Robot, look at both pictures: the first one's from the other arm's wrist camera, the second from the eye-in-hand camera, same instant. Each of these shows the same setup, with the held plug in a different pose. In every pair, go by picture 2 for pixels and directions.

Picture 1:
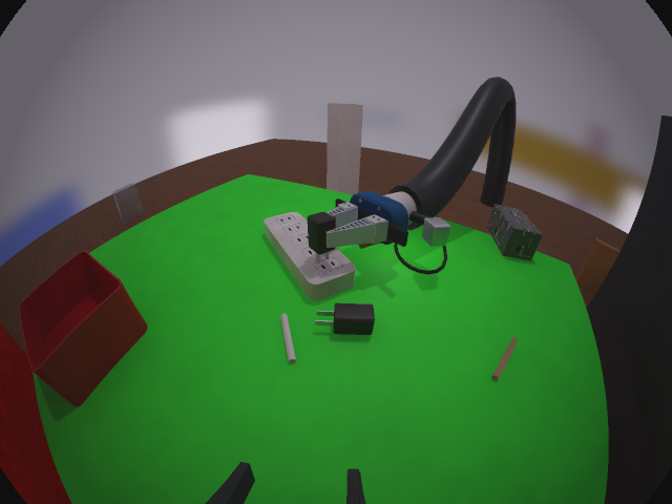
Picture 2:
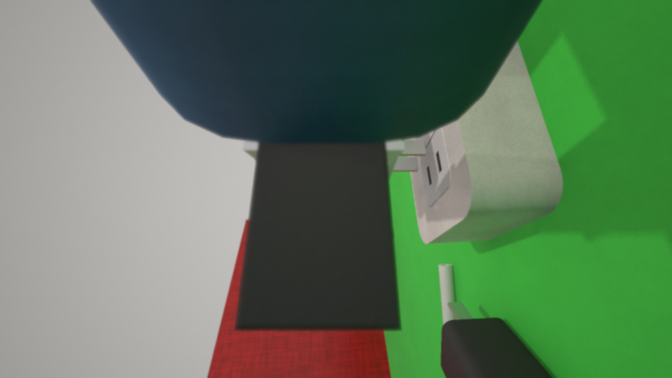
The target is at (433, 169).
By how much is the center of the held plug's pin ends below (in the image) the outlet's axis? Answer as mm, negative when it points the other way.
-5

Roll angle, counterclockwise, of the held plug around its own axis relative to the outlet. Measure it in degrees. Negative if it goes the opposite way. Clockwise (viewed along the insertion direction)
4.6

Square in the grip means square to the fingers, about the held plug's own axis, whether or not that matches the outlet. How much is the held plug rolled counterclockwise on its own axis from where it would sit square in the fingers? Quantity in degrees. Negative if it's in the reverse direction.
0.0
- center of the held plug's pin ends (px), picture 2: (421, 156)
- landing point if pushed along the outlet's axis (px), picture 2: (428, 156)

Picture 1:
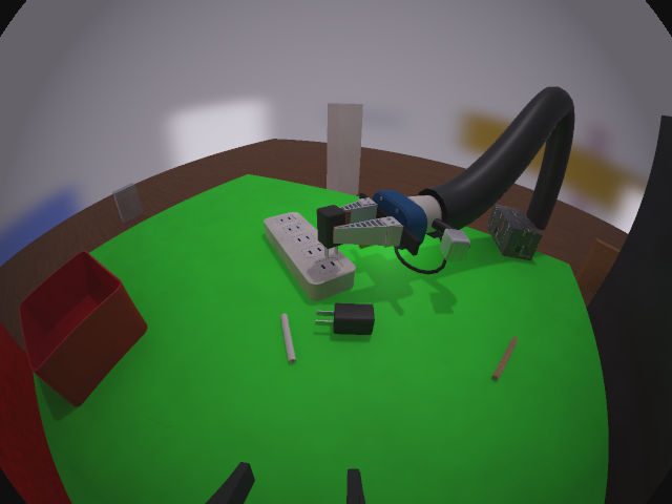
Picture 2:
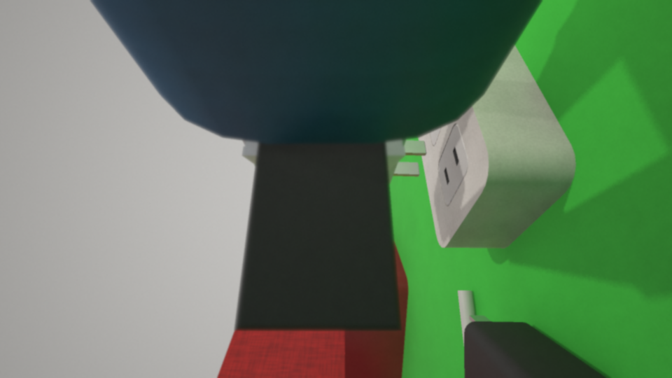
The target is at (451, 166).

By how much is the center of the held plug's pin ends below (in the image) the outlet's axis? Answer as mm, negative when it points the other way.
-3

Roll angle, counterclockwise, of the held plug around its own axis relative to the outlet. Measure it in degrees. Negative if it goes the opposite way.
0.7

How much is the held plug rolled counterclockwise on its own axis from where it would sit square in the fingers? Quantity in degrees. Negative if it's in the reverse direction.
10.3
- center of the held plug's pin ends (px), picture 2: (422, 159)
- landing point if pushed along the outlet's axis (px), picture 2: (454, 159)

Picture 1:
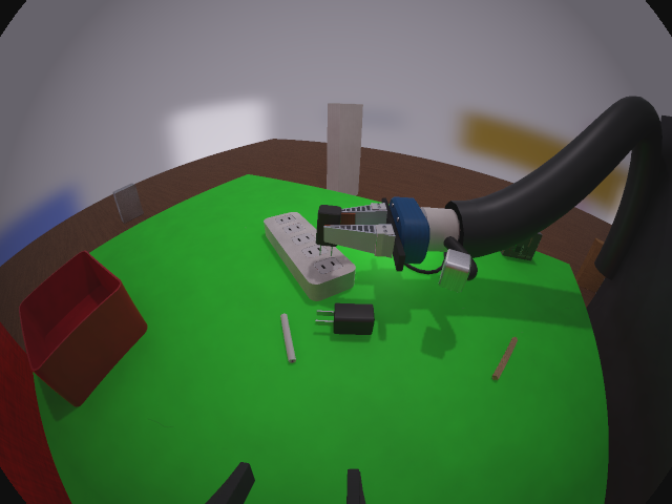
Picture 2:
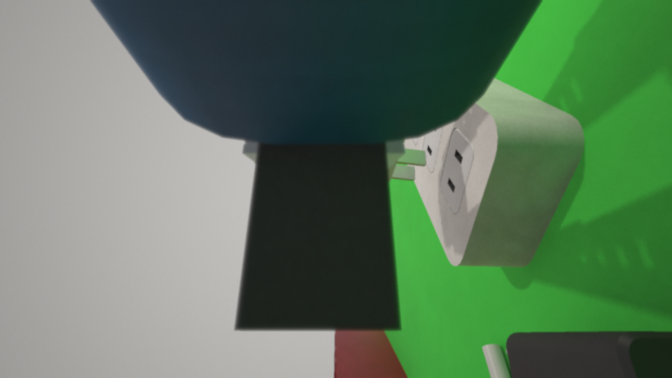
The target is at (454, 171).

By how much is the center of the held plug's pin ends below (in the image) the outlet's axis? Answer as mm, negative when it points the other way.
-2

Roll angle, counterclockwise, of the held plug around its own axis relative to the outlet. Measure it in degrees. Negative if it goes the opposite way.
-33.5

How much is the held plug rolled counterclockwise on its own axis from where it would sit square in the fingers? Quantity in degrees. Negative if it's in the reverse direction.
-0.2
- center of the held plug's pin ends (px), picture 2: (419, 166)
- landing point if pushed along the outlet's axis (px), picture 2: (450, 167)

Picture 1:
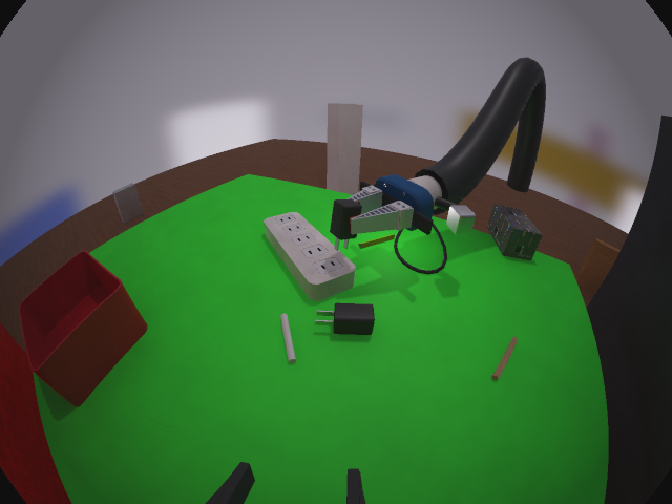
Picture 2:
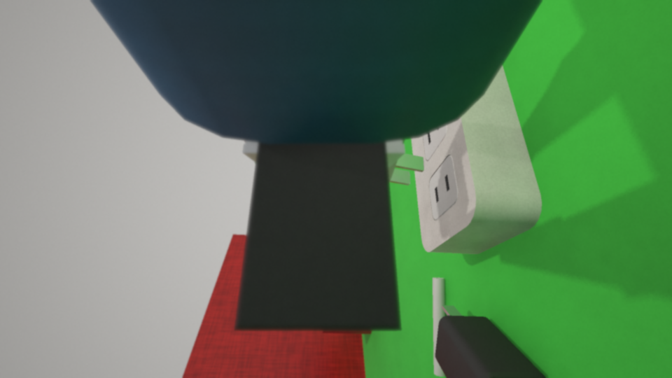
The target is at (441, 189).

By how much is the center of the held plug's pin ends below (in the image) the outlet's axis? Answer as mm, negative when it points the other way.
-7

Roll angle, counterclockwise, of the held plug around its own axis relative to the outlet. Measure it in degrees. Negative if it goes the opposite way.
-0.5

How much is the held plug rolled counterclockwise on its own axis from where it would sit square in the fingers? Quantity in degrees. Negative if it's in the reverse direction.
-0.4
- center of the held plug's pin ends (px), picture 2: (416, 171)
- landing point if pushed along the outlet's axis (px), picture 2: (456, 174)
